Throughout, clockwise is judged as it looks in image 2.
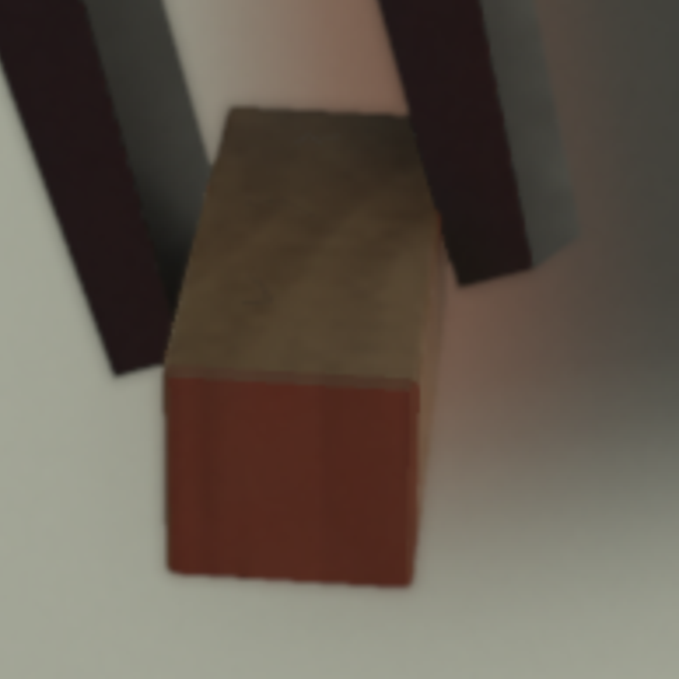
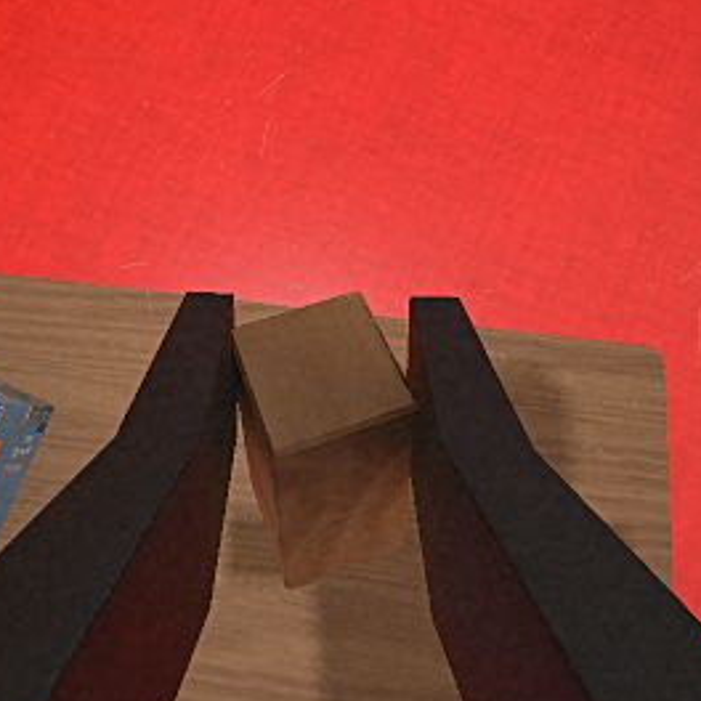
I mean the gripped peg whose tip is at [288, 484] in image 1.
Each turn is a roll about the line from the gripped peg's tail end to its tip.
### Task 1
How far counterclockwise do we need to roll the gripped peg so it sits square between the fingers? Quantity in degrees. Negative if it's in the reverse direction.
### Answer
-21.0
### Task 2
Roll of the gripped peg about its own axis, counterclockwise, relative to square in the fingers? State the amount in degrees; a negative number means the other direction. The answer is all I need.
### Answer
21.0
